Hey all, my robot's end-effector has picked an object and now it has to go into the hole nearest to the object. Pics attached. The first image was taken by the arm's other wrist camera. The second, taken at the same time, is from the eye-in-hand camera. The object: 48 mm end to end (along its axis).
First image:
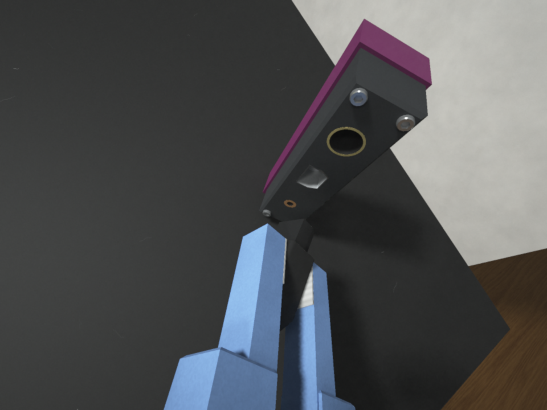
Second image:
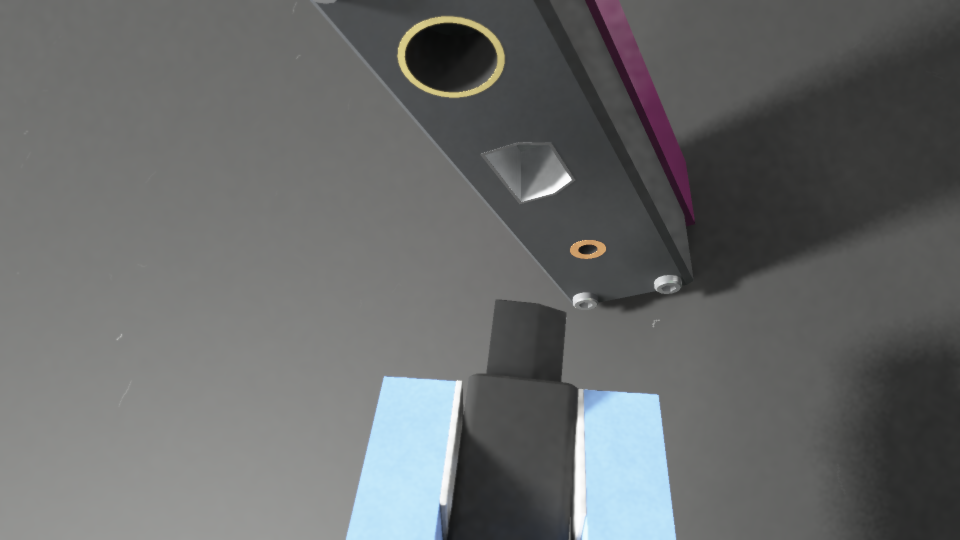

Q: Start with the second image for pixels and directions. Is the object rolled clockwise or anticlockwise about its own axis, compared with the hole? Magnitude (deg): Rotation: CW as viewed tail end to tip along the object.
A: clockwise, 26°
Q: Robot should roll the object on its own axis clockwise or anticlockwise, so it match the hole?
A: anticlockwise
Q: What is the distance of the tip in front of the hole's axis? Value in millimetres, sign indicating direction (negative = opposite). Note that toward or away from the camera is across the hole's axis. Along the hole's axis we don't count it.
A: -1
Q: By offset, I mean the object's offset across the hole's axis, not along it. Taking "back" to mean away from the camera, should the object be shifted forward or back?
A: forward
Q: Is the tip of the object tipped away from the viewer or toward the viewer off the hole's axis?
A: toward
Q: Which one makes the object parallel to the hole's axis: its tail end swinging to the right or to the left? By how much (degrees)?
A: right, 6°
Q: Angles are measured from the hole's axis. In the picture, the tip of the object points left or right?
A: right
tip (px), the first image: [298, 227]
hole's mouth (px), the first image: [312, 179]
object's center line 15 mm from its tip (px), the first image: [287, 252]
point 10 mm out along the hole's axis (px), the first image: [309, 192]
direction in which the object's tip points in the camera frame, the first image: [0.39, -0.76, 0.51]
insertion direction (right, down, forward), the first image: [0.27, -0.81, 0.52]
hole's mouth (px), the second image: [531, 171]
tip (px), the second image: [529, 320]
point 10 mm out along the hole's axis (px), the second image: [532, 212]
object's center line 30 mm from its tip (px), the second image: [512, 494]
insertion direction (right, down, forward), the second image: [0.02, -0.87, 0.50]
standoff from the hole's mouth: 33 mm
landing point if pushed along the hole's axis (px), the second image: [527, 173]
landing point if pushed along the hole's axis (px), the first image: [310, 178]
